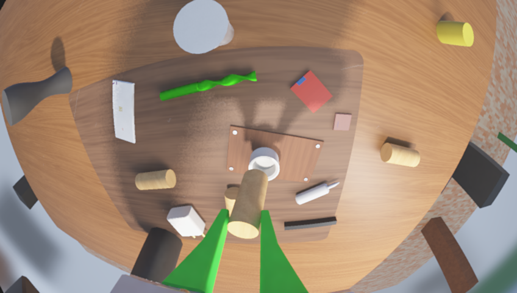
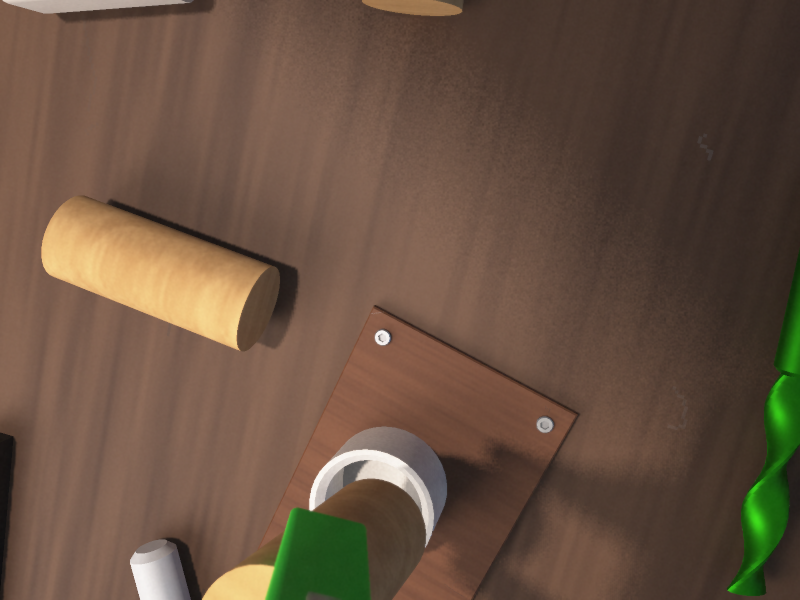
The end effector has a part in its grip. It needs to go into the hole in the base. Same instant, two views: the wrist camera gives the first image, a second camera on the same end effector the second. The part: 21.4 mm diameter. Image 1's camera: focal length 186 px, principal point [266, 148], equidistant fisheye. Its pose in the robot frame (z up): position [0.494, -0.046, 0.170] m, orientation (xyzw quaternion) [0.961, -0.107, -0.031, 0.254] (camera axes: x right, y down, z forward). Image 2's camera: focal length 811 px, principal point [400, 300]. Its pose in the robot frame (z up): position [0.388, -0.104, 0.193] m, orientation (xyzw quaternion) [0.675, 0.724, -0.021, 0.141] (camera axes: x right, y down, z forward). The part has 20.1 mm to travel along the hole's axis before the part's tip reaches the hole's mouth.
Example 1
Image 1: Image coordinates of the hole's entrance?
[264, 169]

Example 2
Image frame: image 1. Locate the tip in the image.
[255, 178]

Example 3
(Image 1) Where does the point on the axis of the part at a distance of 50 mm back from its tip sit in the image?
[243, 228]

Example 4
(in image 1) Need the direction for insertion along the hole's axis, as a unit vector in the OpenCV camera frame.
[0.01, -0.49, 0.87]

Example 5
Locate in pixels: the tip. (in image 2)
[374, 531]

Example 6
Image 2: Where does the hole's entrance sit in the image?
[370, 511]

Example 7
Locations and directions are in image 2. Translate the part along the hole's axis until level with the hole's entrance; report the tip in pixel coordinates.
[397, 492]

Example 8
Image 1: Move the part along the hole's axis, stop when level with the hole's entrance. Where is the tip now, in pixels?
[256, 165]

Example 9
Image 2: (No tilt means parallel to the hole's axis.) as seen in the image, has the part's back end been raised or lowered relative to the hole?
it's been raised.

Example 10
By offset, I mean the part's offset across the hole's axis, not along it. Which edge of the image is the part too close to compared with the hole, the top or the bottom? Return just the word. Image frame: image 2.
top

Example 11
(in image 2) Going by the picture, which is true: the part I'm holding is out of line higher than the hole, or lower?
higher

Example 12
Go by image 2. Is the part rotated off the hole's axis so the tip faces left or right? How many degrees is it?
Right, 2°

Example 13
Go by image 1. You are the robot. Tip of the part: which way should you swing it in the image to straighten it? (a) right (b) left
b

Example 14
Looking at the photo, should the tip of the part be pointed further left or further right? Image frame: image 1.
It should be pointed further left.
